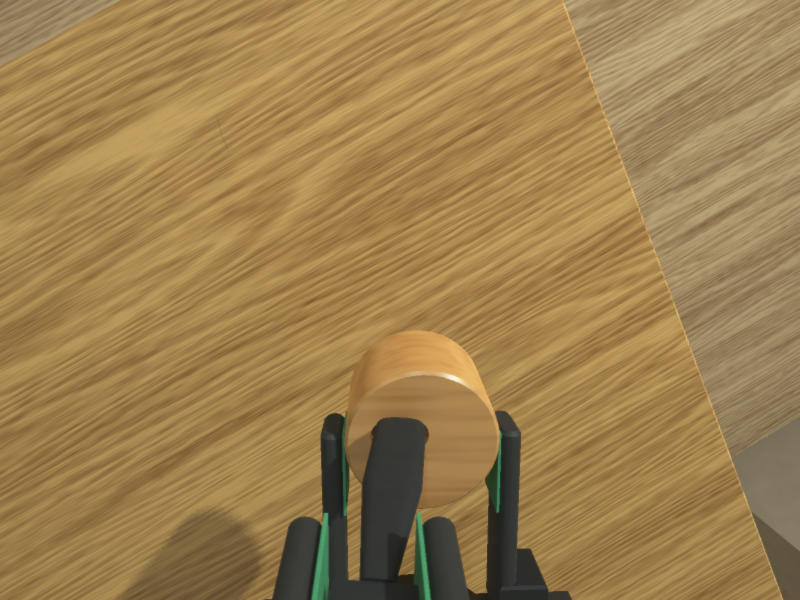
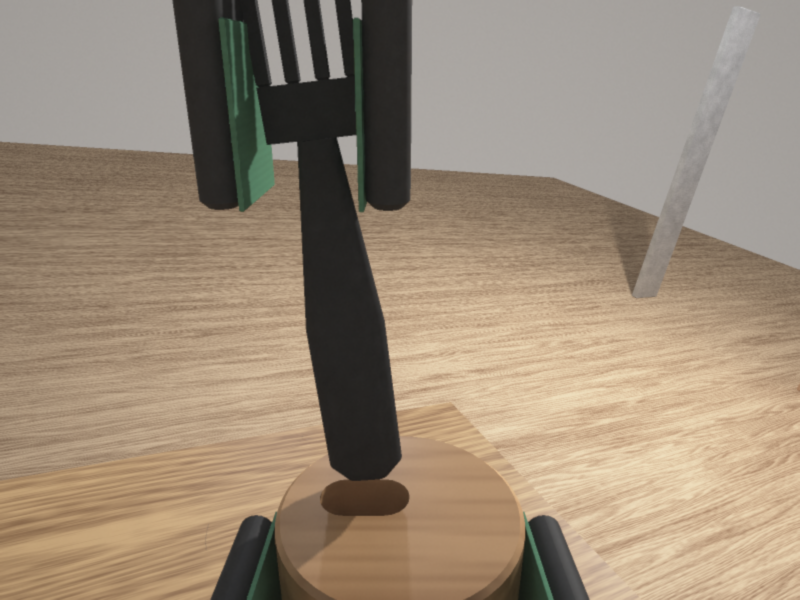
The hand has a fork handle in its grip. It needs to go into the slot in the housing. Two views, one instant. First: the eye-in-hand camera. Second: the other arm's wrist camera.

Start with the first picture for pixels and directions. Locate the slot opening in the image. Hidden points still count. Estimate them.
[399, 435]
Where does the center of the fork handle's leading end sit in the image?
[401, 424]
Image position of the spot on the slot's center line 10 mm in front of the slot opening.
[400, 451]
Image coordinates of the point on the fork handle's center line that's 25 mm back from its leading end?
[395, 462]
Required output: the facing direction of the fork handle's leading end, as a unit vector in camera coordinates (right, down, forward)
[0.07, -0.24, 0.97]
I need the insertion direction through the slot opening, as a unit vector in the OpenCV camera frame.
[-0.04, -0.29, 0.96]
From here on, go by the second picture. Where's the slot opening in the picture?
[364, 496]
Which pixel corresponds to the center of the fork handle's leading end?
[368, 473]
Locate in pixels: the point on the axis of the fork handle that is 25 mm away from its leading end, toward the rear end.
[353, 377]
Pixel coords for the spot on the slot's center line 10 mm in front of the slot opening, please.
[363, 460]
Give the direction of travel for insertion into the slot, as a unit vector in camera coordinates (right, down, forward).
[0.00, 0.92, 0.39]
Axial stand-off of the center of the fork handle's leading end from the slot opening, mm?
2 mm
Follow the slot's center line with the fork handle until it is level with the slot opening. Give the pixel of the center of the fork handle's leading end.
[368, 480]
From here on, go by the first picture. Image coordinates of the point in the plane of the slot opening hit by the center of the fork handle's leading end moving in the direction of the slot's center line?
[401, 421]
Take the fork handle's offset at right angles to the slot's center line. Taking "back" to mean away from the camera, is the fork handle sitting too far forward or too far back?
too far forward
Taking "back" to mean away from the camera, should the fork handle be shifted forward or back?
back
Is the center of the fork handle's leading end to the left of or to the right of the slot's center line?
right
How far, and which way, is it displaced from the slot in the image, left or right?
1 mm right
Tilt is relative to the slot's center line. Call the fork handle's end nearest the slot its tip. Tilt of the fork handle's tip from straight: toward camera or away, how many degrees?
Away, 3°
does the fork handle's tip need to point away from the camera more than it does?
no
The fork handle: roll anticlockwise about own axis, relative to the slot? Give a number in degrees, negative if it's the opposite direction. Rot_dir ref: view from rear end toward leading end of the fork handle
-1
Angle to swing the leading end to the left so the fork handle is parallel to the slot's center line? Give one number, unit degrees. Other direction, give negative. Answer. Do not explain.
+6
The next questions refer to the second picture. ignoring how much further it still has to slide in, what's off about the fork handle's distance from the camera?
it's too far
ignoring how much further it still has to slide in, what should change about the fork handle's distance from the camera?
make it closer
